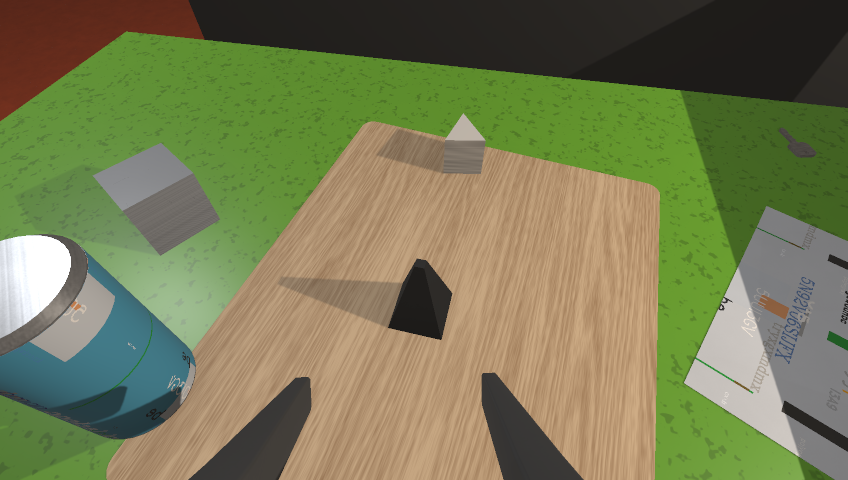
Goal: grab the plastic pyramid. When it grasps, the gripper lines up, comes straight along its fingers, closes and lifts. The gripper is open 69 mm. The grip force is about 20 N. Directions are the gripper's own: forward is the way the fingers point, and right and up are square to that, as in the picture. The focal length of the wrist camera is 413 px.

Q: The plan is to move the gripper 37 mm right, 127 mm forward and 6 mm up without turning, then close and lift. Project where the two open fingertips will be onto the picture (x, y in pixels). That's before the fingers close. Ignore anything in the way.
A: [408, 297] and [505, 295]

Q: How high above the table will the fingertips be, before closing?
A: 18 mm

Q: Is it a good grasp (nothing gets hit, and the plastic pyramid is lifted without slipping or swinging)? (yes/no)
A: no

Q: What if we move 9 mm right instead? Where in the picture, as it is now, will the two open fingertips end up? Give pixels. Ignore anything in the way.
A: [332, 391] and [503, 387]

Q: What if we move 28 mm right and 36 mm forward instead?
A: [387, 355] and [526, 352]

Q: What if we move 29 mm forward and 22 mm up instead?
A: [324, 317] and [472, 314]

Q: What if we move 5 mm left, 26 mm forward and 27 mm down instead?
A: [318, 419] and [463, 415]

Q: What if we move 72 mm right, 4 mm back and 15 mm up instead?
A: [491, 357] and [665, 353]

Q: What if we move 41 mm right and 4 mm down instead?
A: [412, 398] and [581, 394]

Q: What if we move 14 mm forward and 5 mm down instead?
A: [319, 388] and [476, 384]
